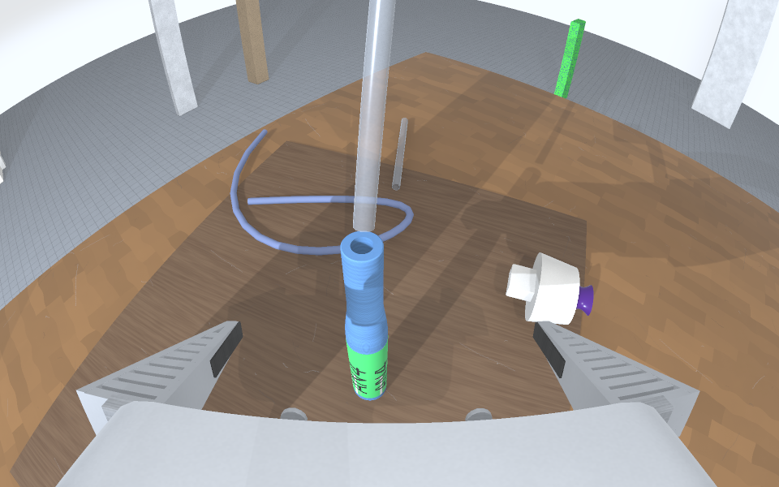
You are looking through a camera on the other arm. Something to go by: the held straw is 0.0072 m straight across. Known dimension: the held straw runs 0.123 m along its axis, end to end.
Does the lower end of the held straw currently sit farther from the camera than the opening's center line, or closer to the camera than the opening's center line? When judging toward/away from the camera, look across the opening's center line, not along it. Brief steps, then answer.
Bottom at (363, 227), opening at (362, 245)
Gap along the axis ≈ 6.7 mm
Pushed straight in, it lands at (364, 241)
Its miss has a component of 4.1 px farther from the camera
Scale that way ≈ 2.13 px/mm
Offset = 4.1 / 2.13 = 1.9 mm
So: farther
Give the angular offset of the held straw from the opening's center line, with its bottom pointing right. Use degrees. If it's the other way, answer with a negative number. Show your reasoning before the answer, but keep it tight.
Bottom at (363, 227)
50 mm back along its center line: (375, 72)
If it were straight, that would be at (359, 84)
The difference has a component of 18.4 px right
At about 3.74 px/mm, that's 18.4 / 3.74 = 4.9 mm
Its rear end leans asin(4.9 / 50) = 6° that way, so its bottom points left
So: -6
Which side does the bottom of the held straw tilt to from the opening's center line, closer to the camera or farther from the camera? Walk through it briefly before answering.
If it were straight, the held straw would be seen about 46° from end-on
It's seen about 63° from end-on
Its rear end leans 63 - 46 = 17° farther from the camera, so its bottom points closer to the camera
So: closer
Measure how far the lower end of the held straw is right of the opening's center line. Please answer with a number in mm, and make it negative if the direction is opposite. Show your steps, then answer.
Bottom at (363, 227), opening at (362, 245)
Gap along the axis ≈ 6.7 mm
Pushed straight in, it lands at (364, 241)
Its miss has a component of 2.4 px right
Scale that way ≈ 2.94 px/mm
Offset = 2.4 / 2.94 = 0.8 mm
So: 0.8
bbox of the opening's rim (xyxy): [350, 237, 373, 254]
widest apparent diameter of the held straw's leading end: 22 px
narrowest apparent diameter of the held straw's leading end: 10 px
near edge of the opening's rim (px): (362, 254)
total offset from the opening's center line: 2.1 mm
